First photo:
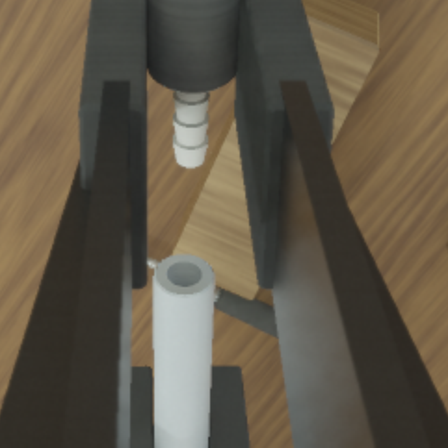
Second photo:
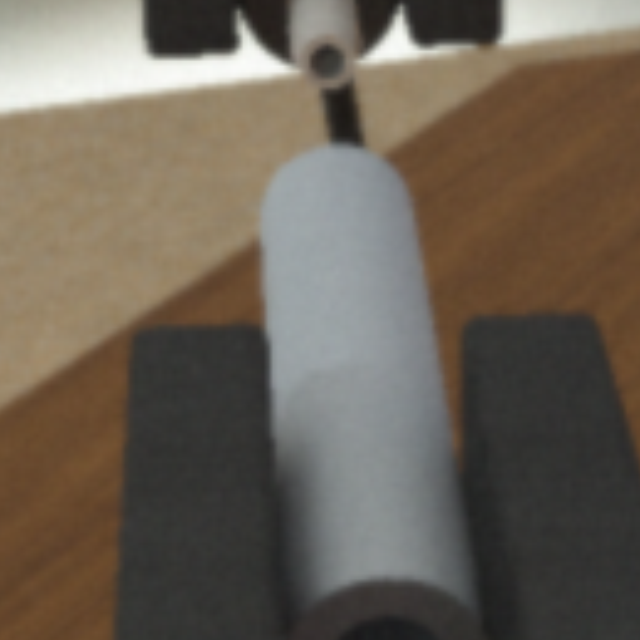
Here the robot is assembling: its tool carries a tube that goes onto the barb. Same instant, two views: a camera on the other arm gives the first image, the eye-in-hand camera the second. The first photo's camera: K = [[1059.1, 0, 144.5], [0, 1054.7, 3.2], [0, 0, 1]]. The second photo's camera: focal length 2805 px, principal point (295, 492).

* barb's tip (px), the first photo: (190, 159)
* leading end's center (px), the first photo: (184, 274)
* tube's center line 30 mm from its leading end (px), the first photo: (181, 409)
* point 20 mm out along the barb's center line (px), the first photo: (187, 266)
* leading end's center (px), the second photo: (336, 214)
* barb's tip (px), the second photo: (327, 62)
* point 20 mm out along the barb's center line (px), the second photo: (340, 168)
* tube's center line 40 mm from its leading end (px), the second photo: (371, 526)
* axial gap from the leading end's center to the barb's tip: 23 mm
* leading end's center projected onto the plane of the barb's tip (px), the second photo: (322, 87)
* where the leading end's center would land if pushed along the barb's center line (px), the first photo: (186, 151)
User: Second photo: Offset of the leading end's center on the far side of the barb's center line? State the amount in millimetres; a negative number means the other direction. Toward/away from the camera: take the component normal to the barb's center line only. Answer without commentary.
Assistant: 2
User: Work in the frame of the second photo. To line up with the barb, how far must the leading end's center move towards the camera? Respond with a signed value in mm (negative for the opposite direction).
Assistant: 2
